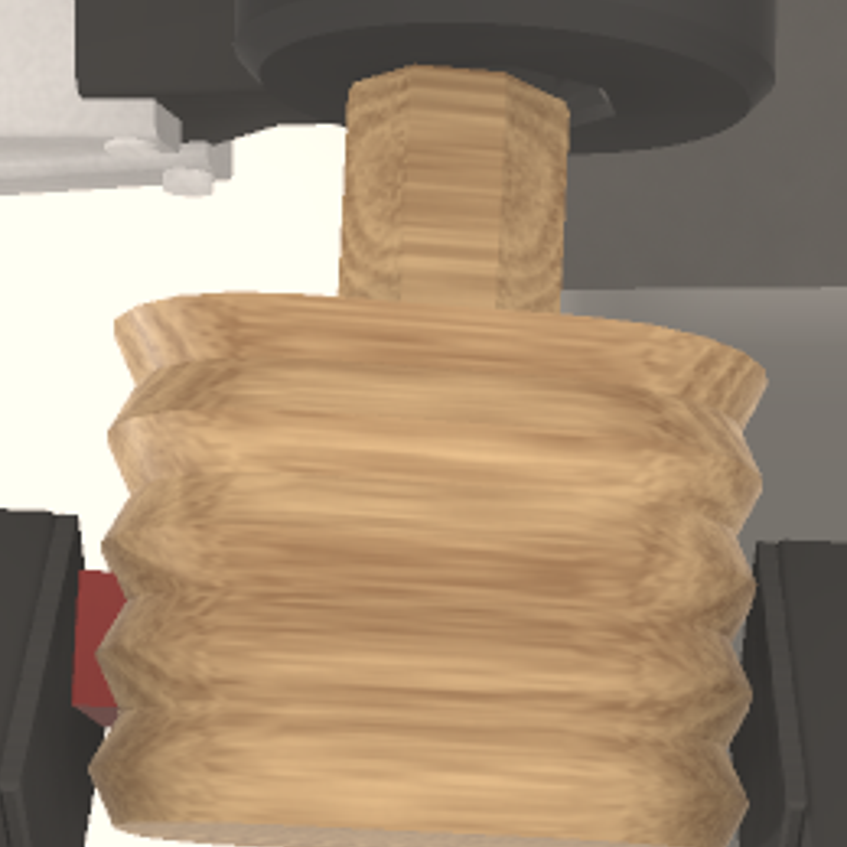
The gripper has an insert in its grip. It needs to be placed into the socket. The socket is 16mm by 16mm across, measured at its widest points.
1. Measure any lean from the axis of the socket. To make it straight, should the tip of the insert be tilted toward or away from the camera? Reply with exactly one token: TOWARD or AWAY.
TOWARD
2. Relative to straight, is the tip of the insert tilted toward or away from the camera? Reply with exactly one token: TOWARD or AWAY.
AWAY
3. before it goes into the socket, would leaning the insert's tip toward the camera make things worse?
no
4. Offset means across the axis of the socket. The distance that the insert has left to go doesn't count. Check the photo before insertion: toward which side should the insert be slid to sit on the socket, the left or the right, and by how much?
The right, 2 mm
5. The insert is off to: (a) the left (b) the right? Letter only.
a
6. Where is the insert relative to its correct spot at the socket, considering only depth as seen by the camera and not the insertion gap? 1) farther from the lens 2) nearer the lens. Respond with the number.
2
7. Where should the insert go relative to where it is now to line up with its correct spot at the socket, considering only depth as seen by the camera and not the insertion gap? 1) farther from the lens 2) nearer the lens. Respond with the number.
1
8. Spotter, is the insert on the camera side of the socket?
Yes
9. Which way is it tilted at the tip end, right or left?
right
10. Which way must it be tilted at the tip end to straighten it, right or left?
left
